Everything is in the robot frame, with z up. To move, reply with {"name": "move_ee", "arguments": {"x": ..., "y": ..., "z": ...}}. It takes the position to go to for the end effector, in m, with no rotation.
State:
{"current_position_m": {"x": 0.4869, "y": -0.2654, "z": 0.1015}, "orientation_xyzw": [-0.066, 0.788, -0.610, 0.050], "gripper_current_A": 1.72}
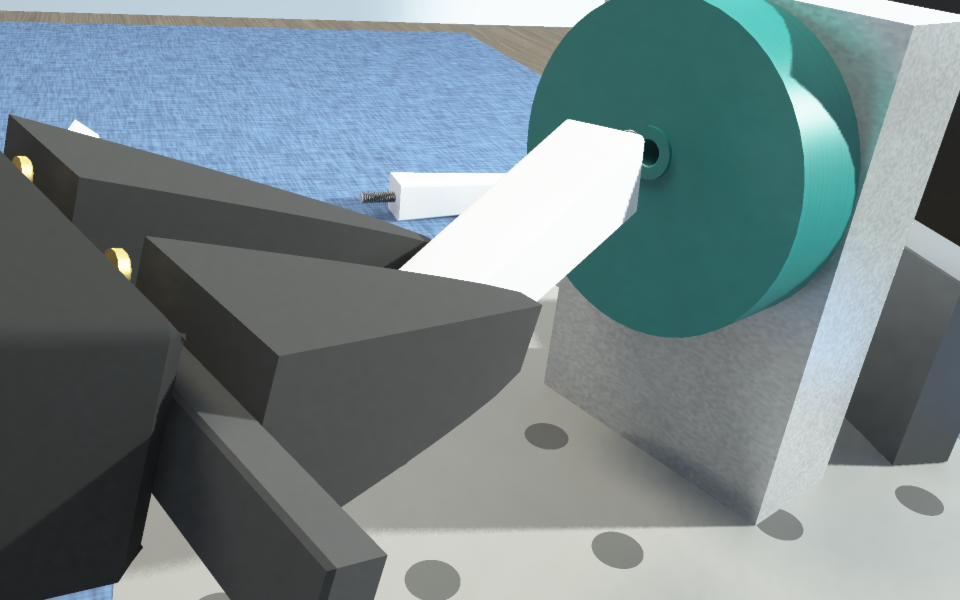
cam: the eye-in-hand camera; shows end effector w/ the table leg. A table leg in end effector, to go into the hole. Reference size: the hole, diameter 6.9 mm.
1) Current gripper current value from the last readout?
1.72 A
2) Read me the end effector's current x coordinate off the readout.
0.4869 m
